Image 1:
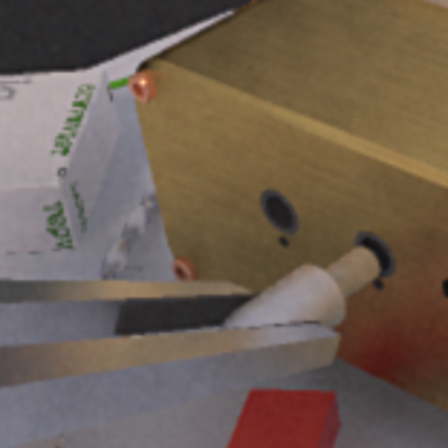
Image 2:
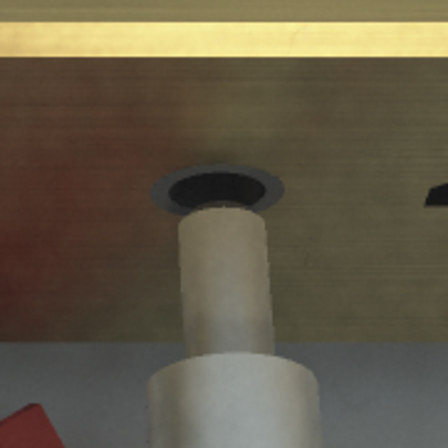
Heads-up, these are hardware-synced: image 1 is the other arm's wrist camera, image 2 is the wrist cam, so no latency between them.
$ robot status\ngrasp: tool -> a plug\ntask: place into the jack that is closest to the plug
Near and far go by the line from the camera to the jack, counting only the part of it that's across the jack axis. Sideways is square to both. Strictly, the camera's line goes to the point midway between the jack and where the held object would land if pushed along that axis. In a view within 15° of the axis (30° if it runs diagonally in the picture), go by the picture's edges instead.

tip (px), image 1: [369, 259]
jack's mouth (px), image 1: [375, 254]
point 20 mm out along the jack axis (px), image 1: [284, 324]
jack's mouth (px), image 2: [217, 191]
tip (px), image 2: [220, 214]
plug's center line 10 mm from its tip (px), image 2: [230, 370]
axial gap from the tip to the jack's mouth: 1.5 mm
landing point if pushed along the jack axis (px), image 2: [219, 192]
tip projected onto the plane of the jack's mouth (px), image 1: [376, 255]

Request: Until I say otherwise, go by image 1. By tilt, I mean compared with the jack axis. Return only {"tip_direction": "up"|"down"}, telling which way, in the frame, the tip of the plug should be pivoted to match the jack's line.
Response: {"tip_direction": "up"}

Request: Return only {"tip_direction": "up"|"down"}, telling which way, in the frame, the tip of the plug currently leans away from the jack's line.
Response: {"tip_direction": "down"}

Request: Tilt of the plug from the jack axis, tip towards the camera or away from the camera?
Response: away

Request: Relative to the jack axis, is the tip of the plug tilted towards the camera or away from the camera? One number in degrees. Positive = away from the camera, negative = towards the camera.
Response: 2

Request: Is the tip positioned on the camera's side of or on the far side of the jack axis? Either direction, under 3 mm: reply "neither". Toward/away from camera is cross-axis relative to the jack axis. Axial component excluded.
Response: neither

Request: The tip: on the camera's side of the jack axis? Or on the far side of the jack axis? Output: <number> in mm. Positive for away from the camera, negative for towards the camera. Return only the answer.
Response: 0.0

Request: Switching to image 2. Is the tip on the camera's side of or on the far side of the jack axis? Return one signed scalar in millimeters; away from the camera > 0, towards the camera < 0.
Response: 0.1
